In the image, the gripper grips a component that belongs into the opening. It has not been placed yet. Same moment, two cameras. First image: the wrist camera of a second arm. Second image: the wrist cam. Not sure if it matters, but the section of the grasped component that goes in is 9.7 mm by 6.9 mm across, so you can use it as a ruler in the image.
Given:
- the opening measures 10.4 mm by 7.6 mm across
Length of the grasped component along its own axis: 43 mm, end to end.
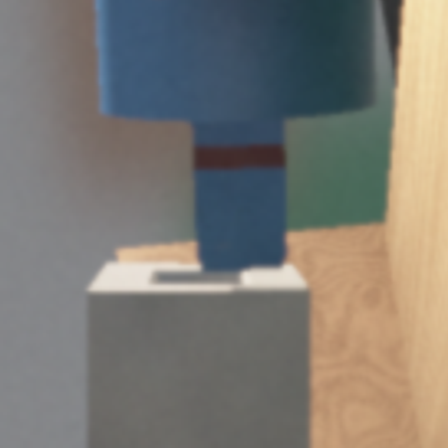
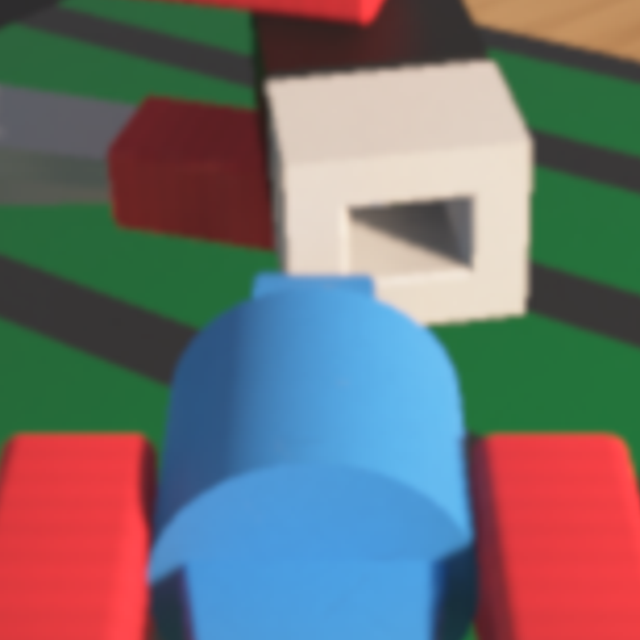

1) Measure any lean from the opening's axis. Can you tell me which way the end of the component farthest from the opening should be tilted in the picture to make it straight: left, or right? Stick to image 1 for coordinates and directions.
Right

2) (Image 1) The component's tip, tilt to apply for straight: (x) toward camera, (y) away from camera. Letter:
x

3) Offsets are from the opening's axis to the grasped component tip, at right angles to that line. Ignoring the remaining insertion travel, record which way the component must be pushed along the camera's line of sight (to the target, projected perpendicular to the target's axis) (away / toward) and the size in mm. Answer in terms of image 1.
Away, 8 mm

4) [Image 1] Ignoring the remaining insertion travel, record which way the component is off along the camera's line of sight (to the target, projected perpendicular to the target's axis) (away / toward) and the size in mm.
Toward, 8 mm

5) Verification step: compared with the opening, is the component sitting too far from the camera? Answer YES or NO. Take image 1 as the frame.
NO

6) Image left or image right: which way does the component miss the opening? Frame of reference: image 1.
Image right

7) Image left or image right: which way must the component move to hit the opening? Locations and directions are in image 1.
Image left

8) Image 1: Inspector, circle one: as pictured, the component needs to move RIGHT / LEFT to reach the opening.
Left
